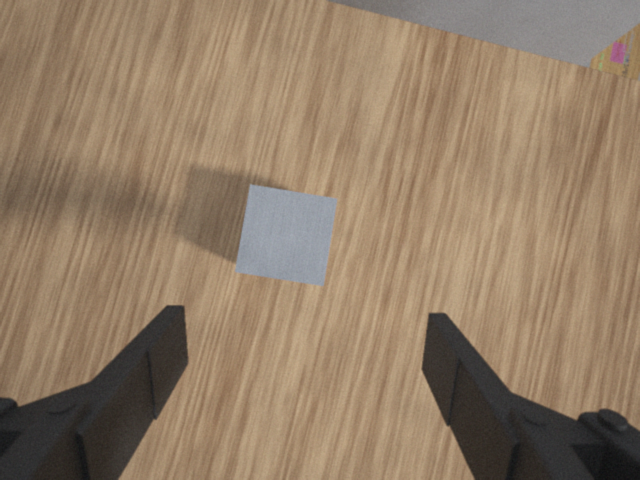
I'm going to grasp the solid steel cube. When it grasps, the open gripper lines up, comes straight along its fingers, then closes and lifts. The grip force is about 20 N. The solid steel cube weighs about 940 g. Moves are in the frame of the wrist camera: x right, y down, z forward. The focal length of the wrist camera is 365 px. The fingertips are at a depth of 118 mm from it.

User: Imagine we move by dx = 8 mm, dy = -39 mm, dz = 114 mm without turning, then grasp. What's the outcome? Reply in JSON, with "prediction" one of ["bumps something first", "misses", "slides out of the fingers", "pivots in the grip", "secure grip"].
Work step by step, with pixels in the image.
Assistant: Open fingertips: [264, 226] and [385, 230]
Their height above the table: 21 mm
Way in: a finger hits the solid steel cube at [256, 259].
Answer: {"prediction": "bumps something first"}

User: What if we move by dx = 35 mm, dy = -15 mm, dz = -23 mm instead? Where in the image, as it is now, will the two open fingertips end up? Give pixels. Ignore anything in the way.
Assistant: [291, 298] and [582, 307]

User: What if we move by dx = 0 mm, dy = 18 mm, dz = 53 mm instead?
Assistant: [227, 343] and [392, 347]

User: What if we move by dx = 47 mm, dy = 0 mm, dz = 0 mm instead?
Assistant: [333, 334] and [569, 341]

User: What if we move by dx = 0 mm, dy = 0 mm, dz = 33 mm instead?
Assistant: [215, 314] and [402, 319]

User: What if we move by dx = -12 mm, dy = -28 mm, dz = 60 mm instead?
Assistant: [208, 245] and [365, 250]

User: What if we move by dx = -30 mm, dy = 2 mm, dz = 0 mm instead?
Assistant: [92, 340] and [331, 347]

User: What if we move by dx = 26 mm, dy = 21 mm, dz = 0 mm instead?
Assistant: [266, 401] and [503, 406]
